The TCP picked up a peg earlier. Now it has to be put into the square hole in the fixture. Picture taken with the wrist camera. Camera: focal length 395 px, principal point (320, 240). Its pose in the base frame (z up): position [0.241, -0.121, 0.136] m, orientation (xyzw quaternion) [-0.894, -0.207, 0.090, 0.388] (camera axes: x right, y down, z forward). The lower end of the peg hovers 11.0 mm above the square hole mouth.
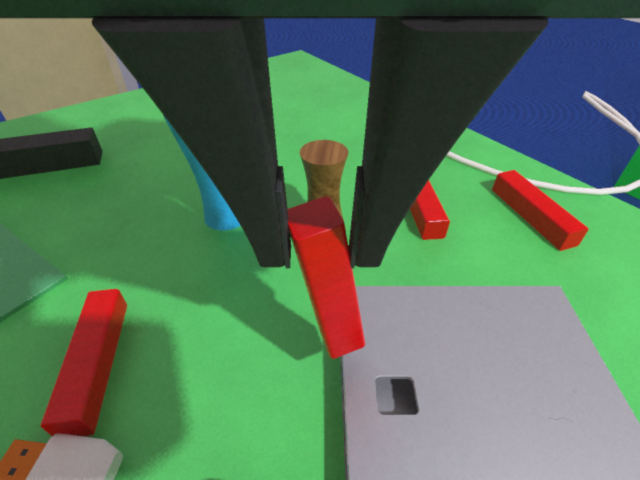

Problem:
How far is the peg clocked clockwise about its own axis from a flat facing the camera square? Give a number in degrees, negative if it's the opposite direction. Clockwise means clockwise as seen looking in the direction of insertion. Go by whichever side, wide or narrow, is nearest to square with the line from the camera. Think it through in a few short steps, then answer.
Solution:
Across its tip, its midline runs from (324, 344) to (359, 331)
Square to the camera, that would run from (324, 342) to (360, 333)
So it's rolled about 8° anticlockwise
Answer: -8

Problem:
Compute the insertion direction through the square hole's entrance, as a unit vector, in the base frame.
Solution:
[0.00, 0.00, -1.00]

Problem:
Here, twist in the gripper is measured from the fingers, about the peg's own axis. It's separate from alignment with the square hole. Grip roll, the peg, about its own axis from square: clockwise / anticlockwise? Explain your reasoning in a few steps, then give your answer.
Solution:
Across its tip, its midline runs from (324, 344) to (359, 331)
Square in the fingers, that would run from (323, 339) to (361, 336)
So it's rolled about 18° anticlockwise
Answer: anticlockwise

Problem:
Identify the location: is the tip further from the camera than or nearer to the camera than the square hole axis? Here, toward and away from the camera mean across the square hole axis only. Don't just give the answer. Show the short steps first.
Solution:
Tip at (342, 337), square hole at (396, 394)
Gap along the axis ≈ 11.0 mm
Pushed straight in, it lands at (341, 355)
Its miss has a component of 26.2 px further from the camera
Scale that way ≈ 2.74 px/mm
Offset = 26.2 / 2.74 = 9.6 mm
Answer: further

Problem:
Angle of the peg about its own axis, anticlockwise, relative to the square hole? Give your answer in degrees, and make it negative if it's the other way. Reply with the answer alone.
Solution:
17

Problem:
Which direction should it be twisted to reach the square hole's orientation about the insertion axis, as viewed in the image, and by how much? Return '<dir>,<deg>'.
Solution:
clockwise,17

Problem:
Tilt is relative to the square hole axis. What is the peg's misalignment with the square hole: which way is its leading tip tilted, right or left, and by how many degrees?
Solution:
Right, 9 degrees

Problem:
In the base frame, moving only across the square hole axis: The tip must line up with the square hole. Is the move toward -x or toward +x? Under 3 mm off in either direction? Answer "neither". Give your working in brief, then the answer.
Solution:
Move to the right ≈ 20.0 mm, along [0.98, 0.22, 0.00]
Move further from the camera ≈ -9.5 mm, along [-0.22, 0.98, 0.00]
x: 20.0 × 0.98 + -9.5 × -0.22 = 21.7 mm
Answer: +x

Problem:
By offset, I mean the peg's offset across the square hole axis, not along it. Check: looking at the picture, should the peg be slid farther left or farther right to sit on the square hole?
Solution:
Farther right

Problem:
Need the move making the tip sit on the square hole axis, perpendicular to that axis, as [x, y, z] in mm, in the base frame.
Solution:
[21.6, -5.0, 0.0]

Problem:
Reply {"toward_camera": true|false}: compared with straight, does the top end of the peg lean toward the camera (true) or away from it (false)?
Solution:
{"toward_camera": true}

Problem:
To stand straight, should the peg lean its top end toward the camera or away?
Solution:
away

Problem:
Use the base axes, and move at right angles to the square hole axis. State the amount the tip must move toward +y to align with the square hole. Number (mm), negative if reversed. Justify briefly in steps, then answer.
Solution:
Move to the right ≈ 20.0 mm, along [0.98, 0.22, 0.00]
Move further from the camera ≈ -9.5 mm, along [-0.22, 0.98, 0.00]
y: 20.0 × 0.22 + -9.5 × 0.98 = -4.9 mm
Answer: -4.9
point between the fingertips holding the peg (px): (319, 257)
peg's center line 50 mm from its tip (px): (315, 226)
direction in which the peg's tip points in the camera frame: [0.17, 0.71, 0.68]
